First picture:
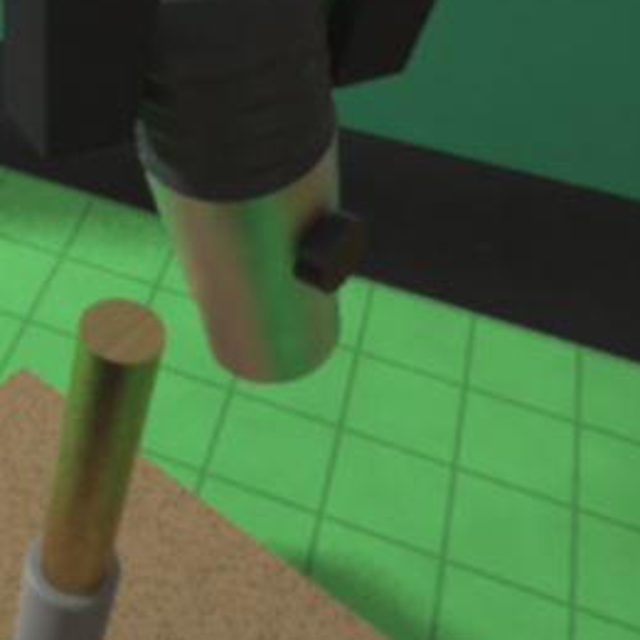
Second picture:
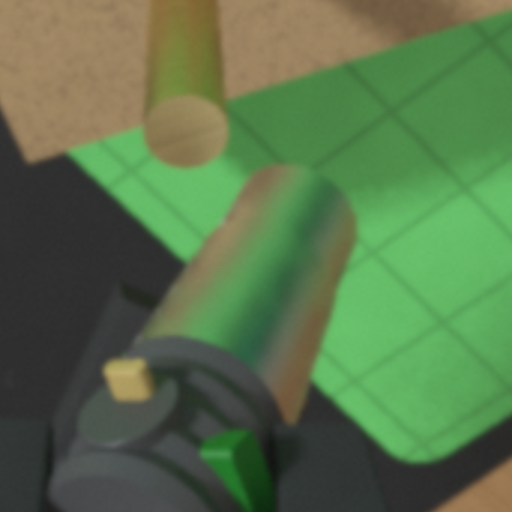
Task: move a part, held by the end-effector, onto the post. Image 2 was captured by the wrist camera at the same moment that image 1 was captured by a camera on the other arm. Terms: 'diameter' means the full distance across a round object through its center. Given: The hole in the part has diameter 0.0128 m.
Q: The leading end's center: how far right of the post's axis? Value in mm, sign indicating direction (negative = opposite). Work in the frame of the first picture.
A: 18.4
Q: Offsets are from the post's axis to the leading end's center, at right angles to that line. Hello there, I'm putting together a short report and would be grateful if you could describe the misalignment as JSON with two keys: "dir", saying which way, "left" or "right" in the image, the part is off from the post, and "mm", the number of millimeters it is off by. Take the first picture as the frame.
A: {"dir": "right", "mm": 18.4}
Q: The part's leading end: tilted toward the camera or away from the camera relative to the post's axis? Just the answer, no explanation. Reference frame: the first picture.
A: away
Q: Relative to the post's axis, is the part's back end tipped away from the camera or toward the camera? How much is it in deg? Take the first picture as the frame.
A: toward, 15 degrees
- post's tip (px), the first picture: (122, 329)
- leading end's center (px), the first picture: (271, 327)
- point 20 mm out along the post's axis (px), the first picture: (145, 217)
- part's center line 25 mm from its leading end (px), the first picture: (249, 206)
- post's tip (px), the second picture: (185, 132)
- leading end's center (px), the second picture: (297, 218)
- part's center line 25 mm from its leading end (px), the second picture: (238, 336)
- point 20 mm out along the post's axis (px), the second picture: (187, 224)
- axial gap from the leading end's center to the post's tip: 4.7 mm
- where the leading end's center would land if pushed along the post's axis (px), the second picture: (294, 197)
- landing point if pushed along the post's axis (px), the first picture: (263, 351)
